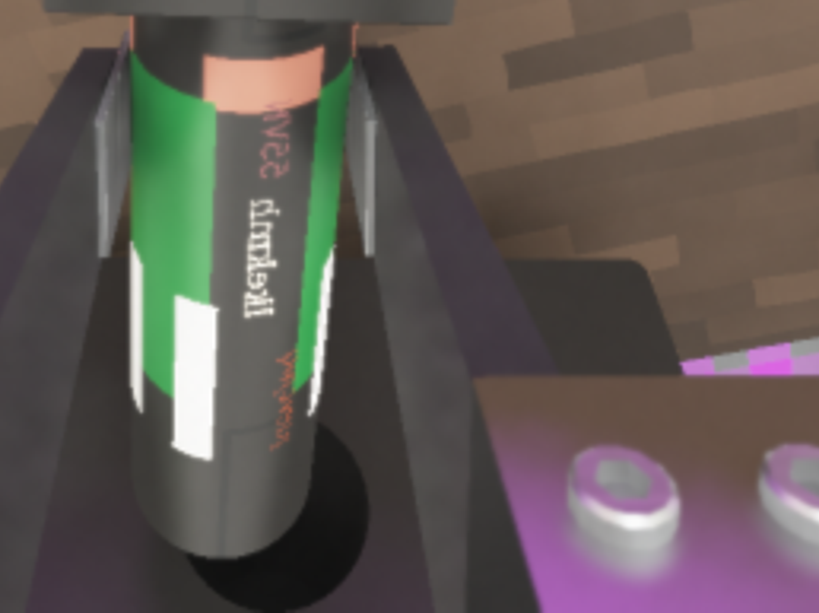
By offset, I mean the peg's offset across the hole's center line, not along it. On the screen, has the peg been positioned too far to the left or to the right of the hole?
It has been positioned too far to the left.
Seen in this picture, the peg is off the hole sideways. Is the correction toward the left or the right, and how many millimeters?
Toward the right, 7.0 mm
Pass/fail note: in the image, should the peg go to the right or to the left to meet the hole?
To the right
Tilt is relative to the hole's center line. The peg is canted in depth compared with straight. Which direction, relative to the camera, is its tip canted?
Toward the camera
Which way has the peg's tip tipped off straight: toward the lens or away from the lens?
Toward the lens, by 7°.
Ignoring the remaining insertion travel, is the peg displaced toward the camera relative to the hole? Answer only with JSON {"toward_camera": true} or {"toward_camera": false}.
{"toward_camera": true}
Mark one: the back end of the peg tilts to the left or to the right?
right
